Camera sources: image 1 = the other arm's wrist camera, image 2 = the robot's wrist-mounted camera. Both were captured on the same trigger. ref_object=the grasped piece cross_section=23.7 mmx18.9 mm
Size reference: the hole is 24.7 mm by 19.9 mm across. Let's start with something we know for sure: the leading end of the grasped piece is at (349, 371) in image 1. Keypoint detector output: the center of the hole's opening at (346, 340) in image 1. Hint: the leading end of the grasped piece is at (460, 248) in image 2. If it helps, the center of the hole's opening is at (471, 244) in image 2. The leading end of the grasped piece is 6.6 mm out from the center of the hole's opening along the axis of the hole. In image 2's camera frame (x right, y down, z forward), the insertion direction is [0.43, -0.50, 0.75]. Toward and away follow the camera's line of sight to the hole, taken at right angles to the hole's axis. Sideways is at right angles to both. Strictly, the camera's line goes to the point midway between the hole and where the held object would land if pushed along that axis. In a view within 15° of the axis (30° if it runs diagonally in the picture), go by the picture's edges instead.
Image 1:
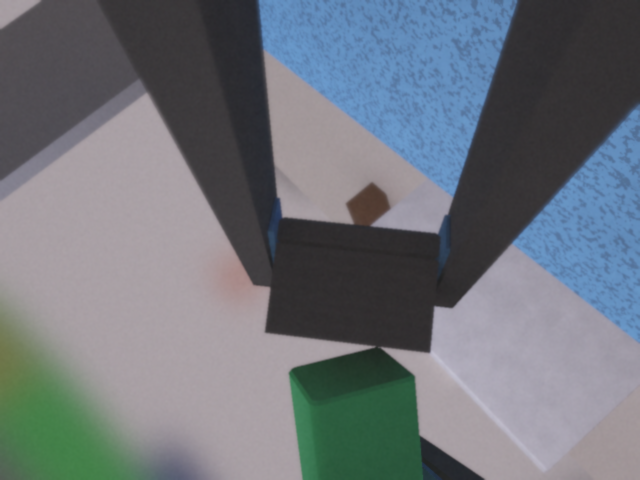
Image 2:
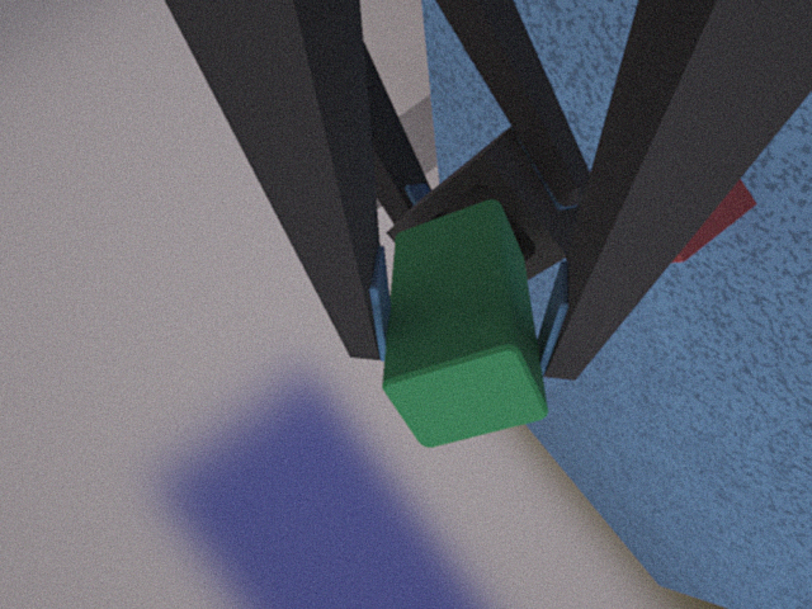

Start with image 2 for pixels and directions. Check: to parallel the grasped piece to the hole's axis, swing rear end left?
Yes
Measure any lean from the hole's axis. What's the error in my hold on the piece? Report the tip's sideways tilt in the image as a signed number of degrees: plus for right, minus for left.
-23°
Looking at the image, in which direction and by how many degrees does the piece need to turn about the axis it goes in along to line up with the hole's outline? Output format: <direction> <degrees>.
counterclockwise 22
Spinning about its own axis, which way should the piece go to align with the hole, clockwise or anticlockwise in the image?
It should go anticlockwise.
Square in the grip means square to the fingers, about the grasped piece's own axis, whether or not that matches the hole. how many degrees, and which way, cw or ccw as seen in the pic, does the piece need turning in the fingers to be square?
25° cw
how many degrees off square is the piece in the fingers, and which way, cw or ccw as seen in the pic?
25° ccw
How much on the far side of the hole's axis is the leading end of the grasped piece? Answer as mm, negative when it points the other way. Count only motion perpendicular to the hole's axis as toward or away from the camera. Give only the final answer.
-1.6
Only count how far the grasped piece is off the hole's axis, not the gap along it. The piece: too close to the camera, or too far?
Too close
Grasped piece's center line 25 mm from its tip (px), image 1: (359, 472)
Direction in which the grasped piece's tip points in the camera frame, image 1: [-0.11, -0.97, -0.21]
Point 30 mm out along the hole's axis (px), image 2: (415, 312)
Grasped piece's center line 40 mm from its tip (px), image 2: (465, 383)
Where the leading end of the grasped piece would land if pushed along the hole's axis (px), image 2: (470, 235)
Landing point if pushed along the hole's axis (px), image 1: (352, 341)
